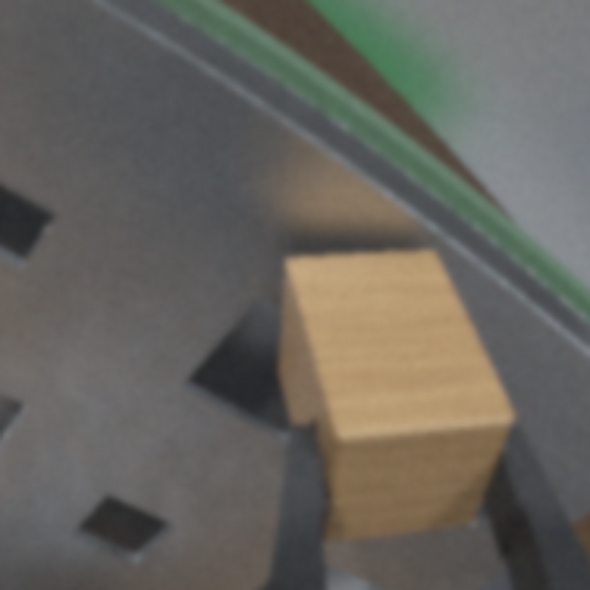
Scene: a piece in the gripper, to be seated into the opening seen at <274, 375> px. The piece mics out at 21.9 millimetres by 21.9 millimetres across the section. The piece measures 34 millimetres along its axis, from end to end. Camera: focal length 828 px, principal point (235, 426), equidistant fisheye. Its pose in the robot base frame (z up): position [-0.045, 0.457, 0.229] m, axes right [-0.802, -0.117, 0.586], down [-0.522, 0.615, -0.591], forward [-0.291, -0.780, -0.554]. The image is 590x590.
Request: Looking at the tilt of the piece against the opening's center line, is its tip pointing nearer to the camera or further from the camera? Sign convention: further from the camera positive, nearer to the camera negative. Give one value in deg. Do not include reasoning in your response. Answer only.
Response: -6.0
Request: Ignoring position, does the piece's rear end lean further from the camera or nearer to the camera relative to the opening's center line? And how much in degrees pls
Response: further, 6.0°
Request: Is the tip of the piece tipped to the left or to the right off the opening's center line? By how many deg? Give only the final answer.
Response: left, 6.6°
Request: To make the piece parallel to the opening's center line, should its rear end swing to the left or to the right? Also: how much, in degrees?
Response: left, 6.6°
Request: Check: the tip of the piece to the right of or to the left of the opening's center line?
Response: right
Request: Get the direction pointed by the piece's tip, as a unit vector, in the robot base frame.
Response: [0.30, -0.96, -0.01]
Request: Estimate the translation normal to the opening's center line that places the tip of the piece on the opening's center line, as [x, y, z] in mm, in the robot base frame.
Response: [0.1, 0.0, -19.2]
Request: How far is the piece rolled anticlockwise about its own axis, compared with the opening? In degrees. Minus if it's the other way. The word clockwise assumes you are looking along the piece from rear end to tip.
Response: 35.9
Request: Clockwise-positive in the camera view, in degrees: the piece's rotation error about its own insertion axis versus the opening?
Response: -35.9°
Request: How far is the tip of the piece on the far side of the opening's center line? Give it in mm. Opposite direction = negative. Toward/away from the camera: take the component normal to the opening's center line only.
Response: -13.6
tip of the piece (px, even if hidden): (353, 310)
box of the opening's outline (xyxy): [179, 296, 370, 443]
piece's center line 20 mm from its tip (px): (386, 406)
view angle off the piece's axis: 42.8°
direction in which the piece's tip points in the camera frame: [-0.13, -0.74, 0.66]
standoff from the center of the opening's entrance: 3.3 mm
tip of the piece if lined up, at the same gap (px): (275, 388)
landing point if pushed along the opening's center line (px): (350, 298)
